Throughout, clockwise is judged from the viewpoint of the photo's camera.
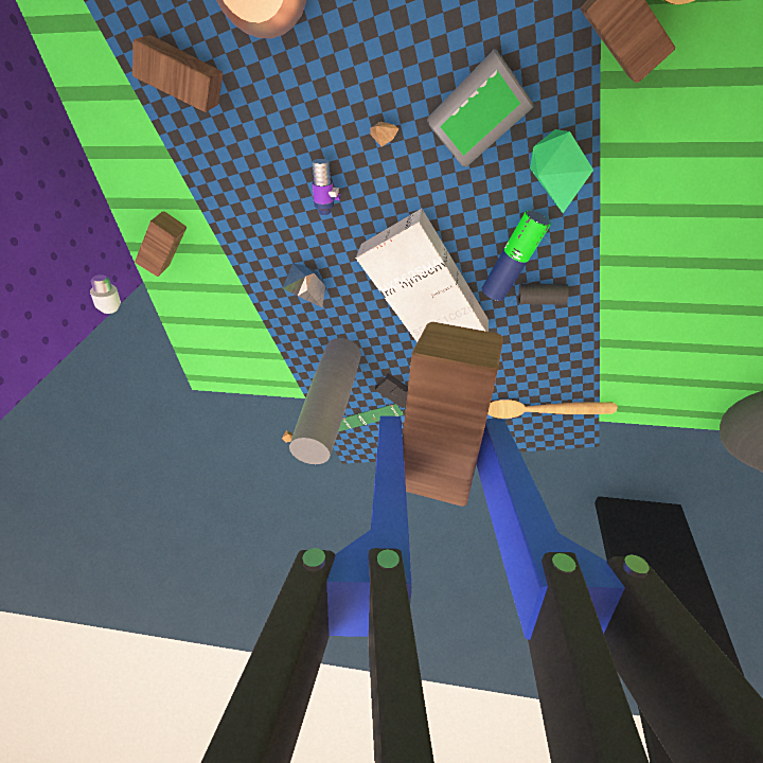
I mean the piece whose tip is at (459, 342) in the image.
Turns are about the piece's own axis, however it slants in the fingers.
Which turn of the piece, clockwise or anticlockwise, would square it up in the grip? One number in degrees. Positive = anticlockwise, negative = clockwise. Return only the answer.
17
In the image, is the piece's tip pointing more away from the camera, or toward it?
toward
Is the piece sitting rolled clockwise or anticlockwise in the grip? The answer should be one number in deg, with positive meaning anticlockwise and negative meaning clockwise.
-17
